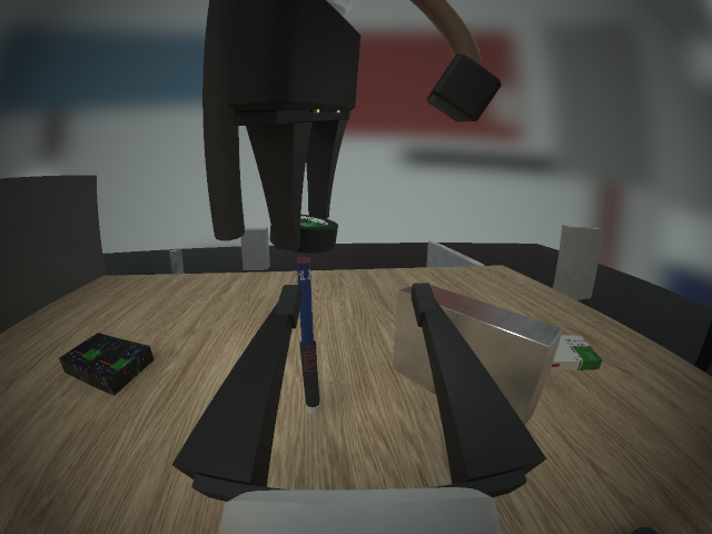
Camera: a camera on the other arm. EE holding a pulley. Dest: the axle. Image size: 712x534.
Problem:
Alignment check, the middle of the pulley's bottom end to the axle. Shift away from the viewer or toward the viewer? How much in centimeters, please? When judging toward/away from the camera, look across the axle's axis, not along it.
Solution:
Hard to tell from this view: probably between 0.5 cm toward and 0.8 cm away. A closer look or another angle would help.
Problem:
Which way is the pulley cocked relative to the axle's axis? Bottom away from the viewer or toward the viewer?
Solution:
away
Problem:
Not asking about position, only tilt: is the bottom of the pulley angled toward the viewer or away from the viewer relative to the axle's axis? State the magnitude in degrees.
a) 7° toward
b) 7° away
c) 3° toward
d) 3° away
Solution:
b
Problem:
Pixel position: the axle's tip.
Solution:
[303, 258]
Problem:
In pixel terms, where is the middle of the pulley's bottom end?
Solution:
[302, 242]
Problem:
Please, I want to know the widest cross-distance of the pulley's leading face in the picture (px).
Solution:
66
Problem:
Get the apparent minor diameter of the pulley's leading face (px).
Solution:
19
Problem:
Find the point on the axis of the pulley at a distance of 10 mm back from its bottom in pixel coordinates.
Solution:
[304, 227]
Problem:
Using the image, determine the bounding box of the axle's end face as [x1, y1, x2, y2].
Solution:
[296, 256, 310, 259]
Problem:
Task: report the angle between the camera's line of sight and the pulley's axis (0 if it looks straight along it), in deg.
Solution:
74
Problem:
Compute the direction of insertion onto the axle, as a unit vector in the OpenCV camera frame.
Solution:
[-0.01, 0.97, 0.26]
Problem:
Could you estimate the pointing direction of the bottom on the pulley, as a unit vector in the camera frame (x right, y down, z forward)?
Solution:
[-0.16, 0.93, 0.34]
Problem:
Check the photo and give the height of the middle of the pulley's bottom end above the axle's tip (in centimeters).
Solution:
1.1
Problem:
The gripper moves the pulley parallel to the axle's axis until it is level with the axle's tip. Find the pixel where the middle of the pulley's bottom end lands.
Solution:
[303, 258]
